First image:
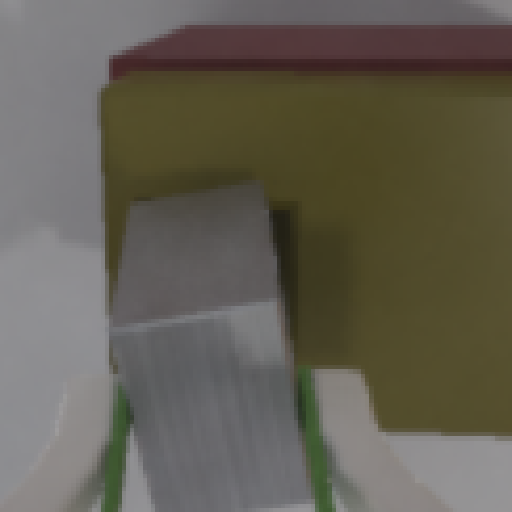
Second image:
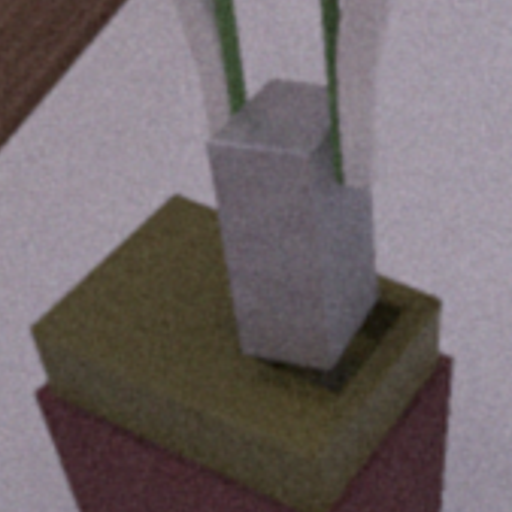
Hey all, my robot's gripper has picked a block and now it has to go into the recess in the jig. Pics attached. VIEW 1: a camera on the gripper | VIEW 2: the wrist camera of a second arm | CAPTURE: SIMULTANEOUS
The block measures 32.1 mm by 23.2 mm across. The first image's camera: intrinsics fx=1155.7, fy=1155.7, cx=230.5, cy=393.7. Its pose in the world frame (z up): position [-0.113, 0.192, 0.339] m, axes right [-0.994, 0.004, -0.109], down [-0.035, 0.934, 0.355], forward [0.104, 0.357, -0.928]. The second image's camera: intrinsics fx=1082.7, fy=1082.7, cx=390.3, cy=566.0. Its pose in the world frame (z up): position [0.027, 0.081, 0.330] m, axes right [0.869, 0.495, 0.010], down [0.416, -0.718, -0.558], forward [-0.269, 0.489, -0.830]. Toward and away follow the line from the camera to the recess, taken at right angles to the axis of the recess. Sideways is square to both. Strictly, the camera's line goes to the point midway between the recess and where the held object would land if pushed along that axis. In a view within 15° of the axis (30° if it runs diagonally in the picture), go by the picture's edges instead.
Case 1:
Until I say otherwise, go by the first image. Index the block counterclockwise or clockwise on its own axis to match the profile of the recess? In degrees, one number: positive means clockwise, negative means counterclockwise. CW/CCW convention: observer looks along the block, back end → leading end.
10
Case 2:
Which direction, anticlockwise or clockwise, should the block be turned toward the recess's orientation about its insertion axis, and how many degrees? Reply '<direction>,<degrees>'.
clockwise,10
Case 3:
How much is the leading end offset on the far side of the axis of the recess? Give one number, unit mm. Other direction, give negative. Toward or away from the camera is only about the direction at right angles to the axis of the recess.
-6.2
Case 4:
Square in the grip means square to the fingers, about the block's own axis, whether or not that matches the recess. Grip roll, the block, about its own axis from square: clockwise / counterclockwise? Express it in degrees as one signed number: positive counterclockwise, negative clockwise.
10
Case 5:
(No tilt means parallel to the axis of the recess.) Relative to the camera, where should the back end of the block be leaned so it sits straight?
Toward the camera
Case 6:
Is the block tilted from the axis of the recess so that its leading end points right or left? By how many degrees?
Left, 9 degrees
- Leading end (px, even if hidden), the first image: [213, 276]
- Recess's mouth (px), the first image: [216, 303]
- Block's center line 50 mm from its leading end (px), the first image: [215, 407]
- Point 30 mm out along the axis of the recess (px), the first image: [194, 356]
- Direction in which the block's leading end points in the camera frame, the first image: [-0.02, -0.46, 0.89]
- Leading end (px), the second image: [312, 326]
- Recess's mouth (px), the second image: [327, 325]
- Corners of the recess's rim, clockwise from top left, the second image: [320, 268], [405, 302], [335, 388], [246, 349]
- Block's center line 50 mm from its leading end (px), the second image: [289, 131]
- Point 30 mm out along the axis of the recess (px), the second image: [322, 230]
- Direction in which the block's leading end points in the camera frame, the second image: [0.04, 0.69, 0.73]
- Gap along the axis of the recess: 5.2 mm
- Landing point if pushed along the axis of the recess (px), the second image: [313, 341]
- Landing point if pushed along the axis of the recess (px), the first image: [217, 268]
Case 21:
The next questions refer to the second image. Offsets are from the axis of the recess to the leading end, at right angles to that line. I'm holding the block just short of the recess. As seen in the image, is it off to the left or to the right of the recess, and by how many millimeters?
To the left, 3.9 mm
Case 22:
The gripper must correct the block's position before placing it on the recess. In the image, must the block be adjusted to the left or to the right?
To the right
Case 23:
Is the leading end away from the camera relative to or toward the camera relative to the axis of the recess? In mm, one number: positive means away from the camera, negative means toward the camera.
-5.5
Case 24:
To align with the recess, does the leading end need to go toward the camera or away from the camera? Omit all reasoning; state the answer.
Away
